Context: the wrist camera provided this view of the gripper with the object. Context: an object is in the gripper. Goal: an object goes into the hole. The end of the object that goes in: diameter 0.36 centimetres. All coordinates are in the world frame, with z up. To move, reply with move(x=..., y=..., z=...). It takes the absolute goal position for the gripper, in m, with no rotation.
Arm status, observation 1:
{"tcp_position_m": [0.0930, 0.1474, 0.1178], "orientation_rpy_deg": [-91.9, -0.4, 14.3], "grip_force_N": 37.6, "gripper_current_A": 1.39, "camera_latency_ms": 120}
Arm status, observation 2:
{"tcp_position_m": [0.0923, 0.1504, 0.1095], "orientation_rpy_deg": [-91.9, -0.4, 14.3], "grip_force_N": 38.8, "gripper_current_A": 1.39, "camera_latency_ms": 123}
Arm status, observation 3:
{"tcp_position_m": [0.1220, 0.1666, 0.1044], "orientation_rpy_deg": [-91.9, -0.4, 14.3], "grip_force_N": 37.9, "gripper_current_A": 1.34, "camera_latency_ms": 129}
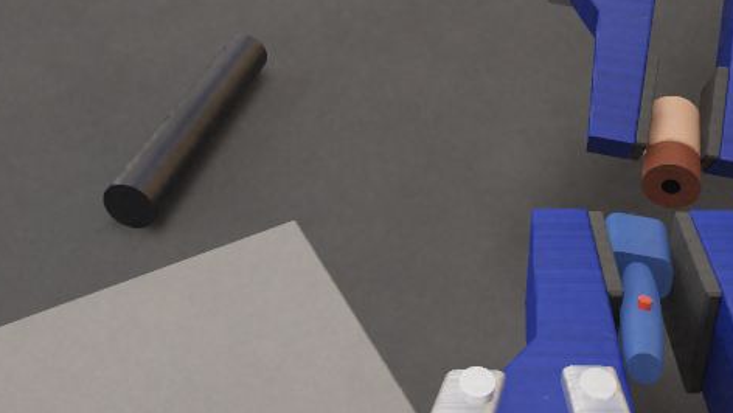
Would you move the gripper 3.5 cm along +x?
move(x=0.1570, y=0.1666, z=0.1044)
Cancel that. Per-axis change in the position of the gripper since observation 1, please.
[0.0290, 0.0192, -0.0134]
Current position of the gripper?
[0.1220, 0.1666, 0.1044]
